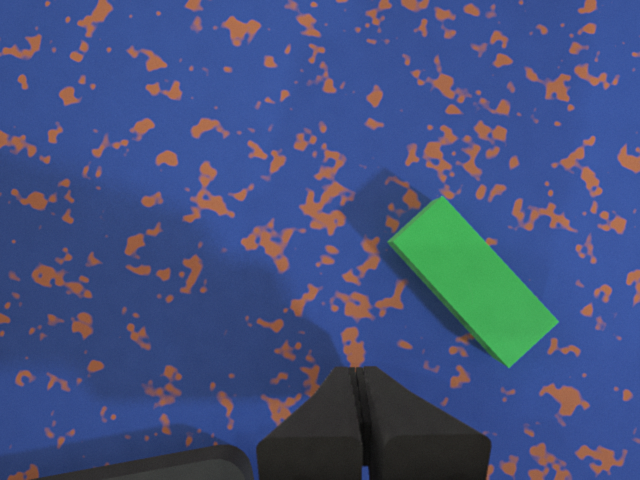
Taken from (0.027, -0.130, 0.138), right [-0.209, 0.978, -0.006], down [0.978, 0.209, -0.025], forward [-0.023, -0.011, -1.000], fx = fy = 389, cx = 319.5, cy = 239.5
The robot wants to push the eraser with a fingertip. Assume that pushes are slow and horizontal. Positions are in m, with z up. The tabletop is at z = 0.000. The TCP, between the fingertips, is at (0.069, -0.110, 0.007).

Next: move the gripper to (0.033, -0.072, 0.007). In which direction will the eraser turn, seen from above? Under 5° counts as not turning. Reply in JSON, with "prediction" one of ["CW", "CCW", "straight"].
{"prediction": "CCW"}
